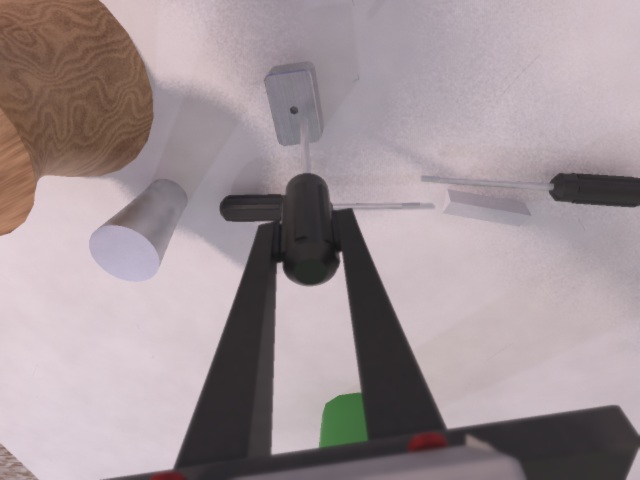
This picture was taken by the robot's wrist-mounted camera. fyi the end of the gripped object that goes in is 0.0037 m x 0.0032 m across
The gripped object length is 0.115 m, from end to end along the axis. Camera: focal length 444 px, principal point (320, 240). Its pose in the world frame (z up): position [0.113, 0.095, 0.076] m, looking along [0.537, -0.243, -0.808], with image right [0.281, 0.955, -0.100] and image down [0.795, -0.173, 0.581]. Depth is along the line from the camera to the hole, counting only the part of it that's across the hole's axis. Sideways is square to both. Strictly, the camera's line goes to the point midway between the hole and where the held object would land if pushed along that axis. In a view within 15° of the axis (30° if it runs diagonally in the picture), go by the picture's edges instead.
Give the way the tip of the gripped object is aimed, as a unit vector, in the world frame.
[-0.02, -0.14, -0.99]

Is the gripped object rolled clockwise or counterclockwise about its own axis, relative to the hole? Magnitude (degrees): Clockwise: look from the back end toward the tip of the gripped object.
Hard to tell from this view: probably between 14° clockwise and 19° counterclockwise. A closer look or another angle would help.

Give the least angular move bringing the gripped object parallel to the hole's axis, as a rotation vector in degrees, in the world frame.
[8, -1, 0]

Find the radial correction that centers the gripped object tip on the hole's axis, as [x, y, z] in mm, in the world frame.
[-3.0, -5.2, 0.0]

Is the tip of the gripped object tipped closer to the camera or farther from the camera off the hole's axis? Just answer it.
farther

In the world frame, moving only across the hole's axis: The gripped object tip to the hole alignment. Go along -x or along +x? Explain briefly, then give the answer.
Move right ≈ -6.0 mm, along [0.62, 0.78, 0.00]
Move farther from the camera ≈ 0.9 mm, along [0.78, -0.62, 0.00]
x: -6.0 × 0.62 + 0.9 × 0.78 = -3.0 mm
Answer: -x

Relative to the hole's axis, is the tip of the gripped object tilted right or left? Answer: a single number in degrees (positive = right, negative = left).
-7
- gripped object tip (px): (303, 119)
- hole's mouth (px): (294, 110)
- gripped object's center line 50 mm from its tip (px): (305, 165)
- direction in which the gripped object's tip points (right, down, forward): [-0.04, -0.57, 0.82]
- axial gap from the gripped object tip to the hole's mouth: 8.2 mm
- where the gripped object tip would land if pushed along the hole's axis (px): (306, 113)
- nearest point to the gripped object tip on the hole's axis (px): (291, 116)
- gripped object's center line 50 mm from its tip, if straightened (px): (287, 167)
